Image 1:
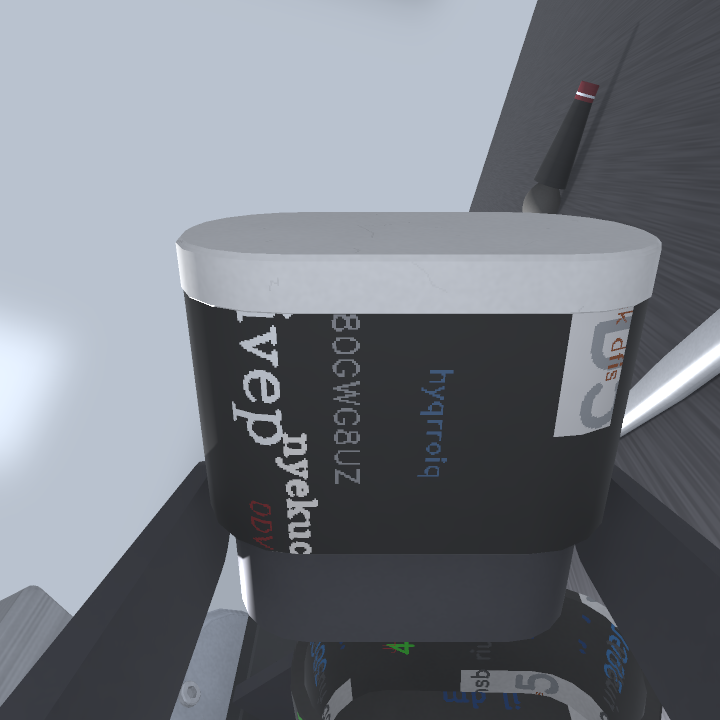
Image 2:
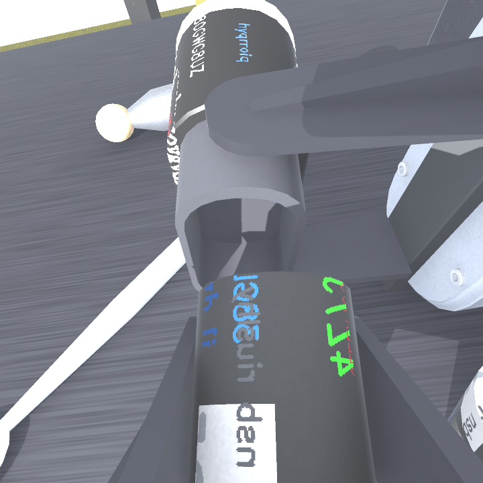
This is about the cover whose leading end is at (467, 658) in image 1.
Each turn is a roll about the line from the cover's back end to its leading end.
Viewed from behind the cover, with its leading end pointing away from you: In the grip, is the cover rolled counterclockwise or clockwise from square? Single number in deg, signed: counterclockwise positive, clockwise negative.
4
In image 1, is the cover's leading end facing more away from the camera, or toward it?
Toward
